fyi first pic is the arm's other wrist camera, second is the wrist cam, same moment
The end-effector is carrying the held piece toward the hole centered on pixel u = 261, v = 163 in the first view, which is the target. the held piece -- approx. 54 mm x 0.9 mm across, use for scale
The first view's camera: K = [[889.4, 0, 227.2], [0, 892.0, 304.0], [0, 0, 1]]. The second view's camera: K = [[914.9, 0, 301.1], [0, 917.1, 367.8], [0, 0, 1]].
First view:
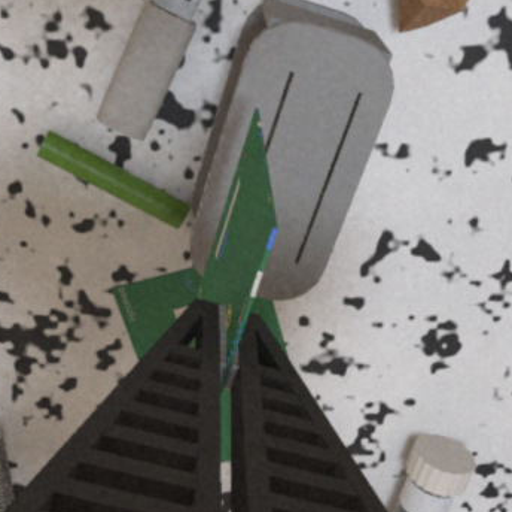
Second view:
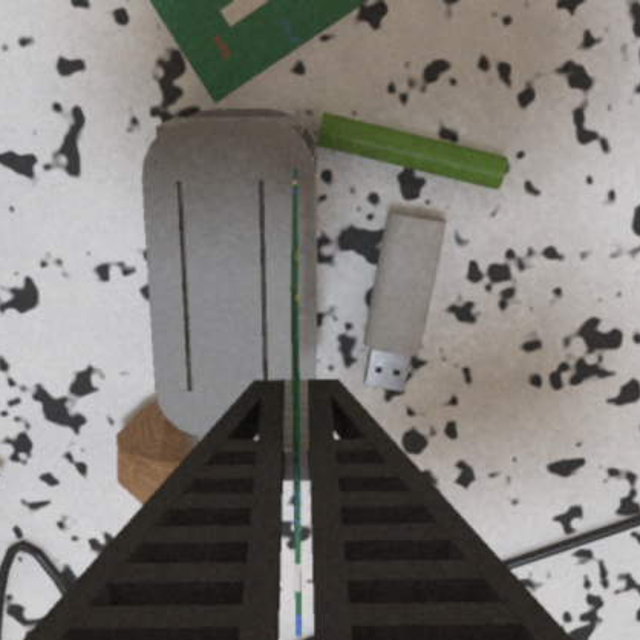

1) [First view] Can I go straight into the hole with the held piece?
Not yet. Tilt the held piece's rear end 3 degrees away from the viewer, pivoting on its tip. Move the held piece 10.7 mm to the right and 2.3 mm toward the viewer. Then push it straight in.
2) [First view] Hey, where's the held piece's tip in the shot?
(226, 205)
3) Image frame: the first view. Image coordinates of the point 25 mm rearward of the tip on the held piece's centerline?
(226, 240)
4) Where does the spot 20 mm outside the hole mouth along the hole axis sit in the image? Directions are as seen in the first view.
(265, 189)
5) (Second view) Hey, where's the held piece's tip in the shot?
(296, 289)
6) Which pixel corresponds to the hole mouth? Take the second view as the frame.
(263, 290)
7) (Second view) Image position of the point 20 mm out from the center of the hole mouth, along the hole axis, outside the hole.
(258, 312)
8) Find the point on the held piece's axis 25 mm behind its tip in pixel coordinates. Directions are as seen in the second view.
(296, 326)
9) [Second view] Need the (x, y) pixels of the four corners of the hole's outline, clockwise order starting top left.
(258, 184), (264, 184), (268, 387), (263, 387)
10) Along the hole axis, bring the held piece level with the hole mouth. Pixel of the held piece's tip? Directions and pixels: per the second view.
(299, 265)
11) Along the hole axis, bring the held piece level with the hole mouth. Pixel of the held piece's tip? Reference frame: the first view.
(225, 174)
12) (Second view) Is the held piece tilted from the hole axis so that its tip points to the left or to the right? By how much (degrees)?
2 degrees left
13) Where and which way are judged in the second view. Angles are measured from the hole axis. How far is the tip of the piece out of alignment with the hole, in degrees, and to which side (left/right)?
2 degrees, left
